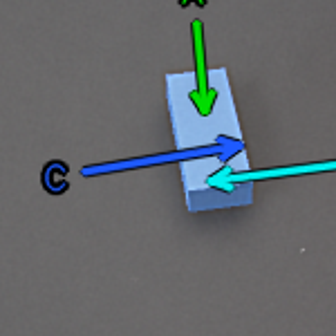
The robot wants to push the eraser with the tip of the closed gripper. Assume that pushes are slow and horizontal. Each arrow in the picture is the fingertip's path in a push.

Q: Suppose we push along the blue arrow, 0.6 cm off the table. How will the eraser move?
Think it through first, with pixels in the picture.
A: The push goes from (84, 171) to (238, 145).
In the picture, it goes mostly right.
The center of mass is at (207, 137).
The push's line passes below the center of mass.
Pushing right, below the center of mass, turns it counterclockwise.
Answer: It slides, and turns counterclockwise by about 40° (seen from above).
